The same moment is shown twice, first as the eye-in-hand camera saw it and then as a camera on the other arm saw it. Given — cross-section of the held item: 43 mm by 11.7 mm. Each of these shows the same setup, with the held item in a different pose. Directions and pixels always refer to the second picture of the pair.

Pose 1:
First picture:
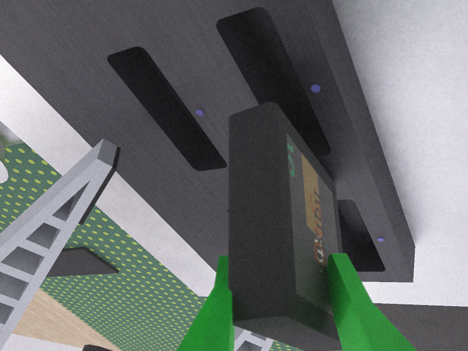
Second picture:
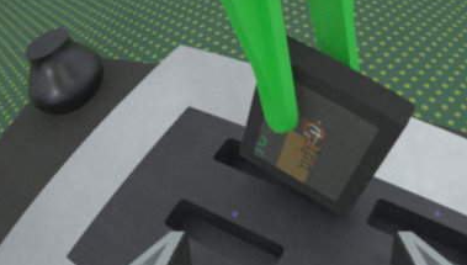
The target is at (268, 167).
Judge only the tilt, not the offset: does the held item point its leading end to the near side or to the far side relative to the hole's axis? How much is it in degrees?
0.8° to the near side
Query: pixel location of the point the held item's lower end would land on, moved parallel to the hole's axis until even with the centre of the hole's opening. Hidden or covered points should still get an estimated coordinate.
(298, 185)
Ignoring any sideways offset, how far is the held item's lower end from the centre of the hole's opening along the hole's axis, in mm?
6.1 mm

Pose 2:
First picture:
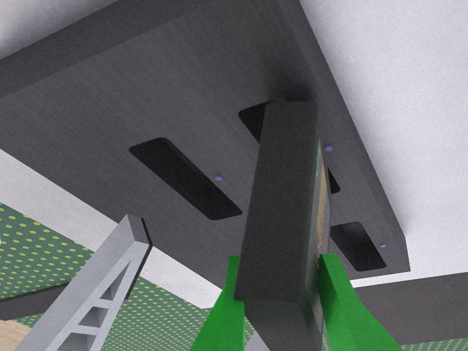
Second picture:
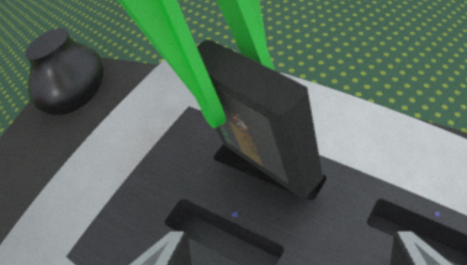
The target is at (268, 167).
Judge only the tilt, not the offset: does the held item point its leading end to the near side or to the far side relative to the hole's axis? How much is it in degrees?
3.1° to the far side
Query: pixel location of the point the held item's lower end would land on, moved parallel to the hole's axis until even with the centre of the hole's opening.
(270, 162)
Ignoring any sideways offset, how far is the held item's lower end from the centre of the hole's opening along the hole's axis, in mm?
2.4 mm

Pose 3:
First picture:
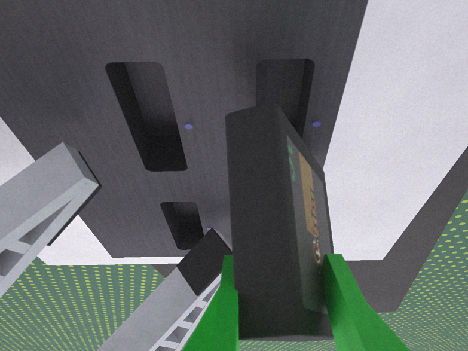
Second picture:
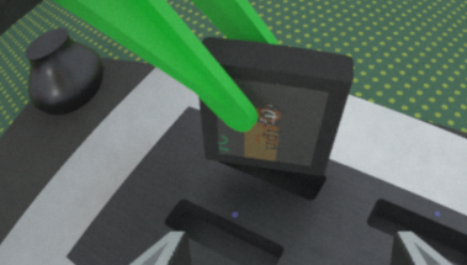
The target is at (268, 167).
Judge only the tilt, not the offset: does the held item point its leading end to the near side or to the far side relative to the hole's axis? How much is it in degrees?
2.7° to the far side
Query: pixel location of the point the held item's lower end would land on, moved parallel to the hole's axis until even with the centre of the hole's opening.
(268, 167)
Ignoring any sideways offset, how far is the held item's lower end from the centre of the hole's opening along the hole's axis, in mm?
7.4 mm
